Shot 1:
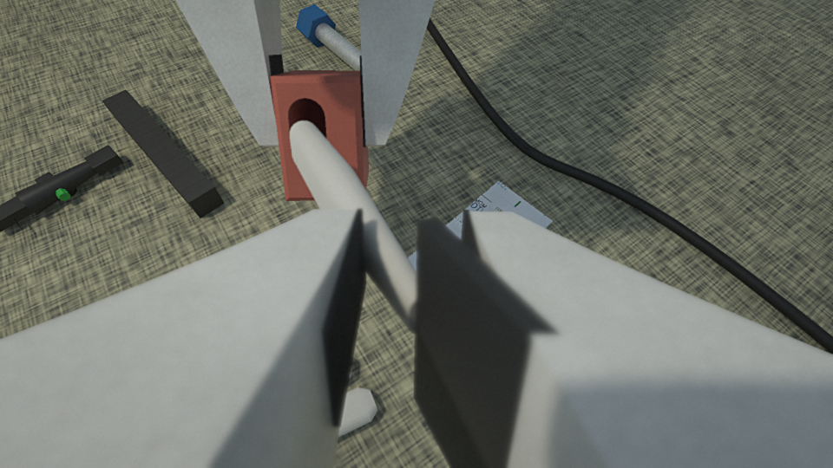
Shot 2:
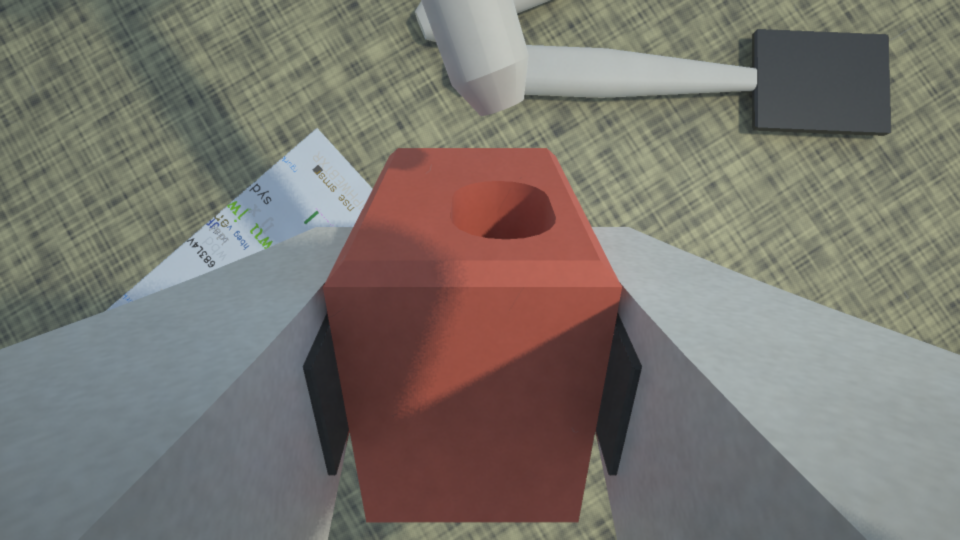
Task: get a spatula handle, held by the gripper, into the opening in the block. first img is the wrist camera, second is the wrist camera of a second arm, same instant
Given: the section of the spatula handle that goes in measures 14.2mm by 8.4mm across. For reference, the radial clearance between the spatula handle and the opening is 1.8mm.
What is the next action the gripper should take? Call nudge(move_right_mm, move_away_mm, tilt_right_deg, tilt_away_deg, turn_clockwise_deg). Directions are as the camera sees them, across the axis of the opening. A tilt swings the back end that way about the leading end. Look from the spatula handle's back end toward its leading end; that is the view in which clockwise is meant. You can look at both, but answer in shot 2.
nudge(0.4, -2.5, 20, -3, 1)
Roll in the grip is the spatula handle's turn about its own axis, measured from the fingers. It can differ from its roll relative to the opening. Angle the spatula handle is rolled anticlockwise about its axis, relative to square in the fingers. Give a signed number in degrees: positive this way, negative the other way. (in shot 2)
-0.1
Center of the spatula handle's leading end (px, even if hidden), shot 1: (302, 141)
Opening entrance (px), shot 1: (307, 126)
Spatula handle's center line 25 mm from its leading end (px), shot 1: (320, 166)
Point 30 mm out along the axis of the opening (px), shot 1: (287, 146)
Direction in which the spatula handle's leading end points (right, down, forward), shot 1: [-0.39, -0.45, 0.80]
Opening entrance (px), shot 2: (501, 206)
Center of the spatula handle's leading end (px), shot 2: (500, 105)
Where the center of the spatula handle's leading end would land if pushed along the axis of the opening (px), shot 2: (498, 198)
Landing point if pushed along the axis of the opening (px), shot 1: (309, 134)
